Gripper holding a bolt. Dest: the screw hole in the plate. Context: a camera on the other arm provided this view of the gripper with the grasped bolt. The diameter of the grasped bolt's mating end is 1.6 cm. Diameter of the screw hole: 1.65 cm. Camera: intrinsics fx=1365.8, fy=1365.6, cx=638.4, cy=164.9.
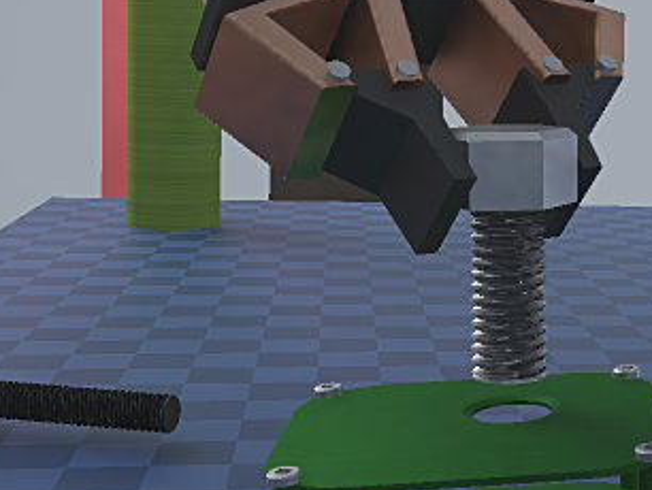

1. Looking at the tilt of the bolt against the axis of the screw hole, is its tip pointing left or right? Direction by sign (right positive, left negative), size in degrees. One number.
-2
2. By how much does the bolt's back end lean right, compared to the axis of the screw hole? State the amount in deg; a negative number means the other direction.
+2
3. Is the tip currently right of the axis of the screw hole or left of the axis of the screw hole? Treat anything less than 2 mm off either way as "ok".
ok
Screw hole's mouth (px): (511, 408)
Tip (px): (509, 377)
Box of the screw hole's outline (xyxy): [472, 397, 551, 419]
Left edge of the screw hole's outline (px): (472, 410)
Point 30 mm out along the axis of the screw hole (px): (504, 265)
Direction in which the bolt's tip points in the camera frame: [0.01, 1.00, 0.10]
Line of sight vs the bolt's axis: 76 degrees
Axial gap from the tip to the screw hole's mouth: 6.6 mm
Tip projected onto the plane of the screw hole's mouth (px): (511, 408)
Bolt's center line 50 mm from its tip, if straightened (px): (497, 136)
